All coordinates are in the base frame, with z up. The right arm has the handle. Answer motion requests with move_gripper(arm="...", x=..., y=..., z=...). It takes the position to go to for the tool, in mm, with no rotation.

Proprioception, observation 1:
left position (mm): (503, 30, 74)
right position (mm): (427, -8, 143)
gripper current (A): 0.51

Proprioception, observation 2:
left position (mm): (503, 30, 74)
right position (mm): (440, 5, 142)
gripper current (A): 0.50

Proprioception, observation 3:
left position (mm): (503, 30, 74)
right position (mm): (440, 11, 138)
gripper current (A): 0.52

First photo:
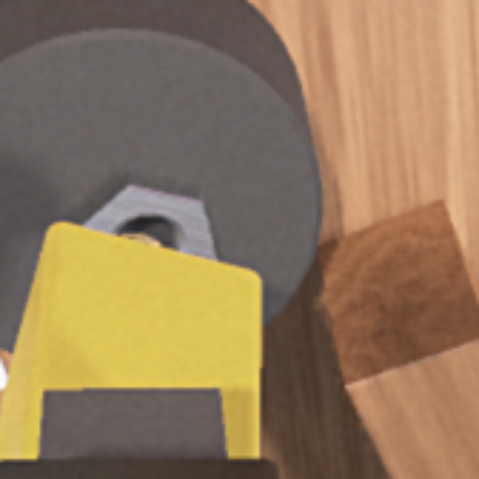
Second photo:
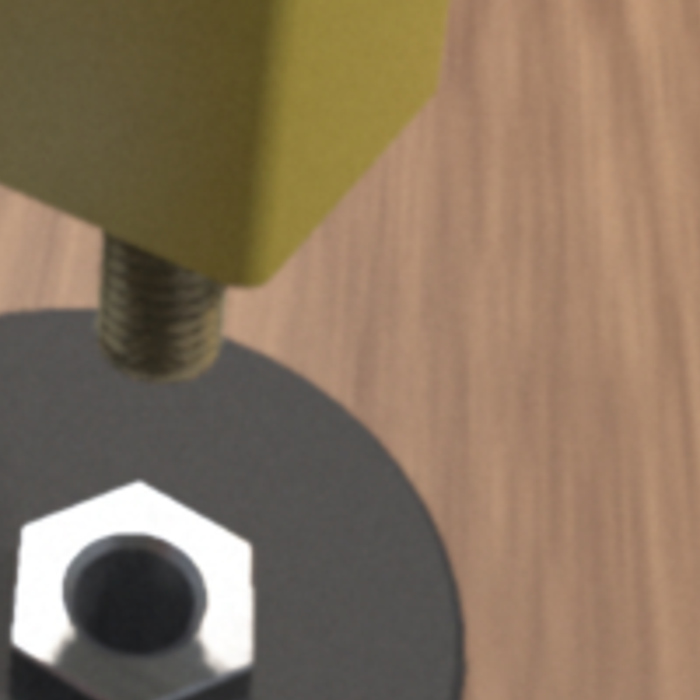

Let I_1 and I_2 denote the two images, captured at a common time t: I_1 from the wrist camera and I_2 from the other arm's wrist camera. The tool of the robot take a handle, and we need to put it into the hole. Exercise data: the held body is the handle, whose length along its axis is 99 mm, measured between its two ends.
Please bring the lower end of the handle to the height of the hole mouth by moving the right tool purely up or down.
move_gripper(arm="right", x=440, y=11, z=117)

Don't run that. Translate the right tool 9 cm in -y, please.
move_gripper(arm="right", x=440, y=-79, z=138)

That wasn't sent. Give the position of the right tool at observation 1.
(427, -8, 143)
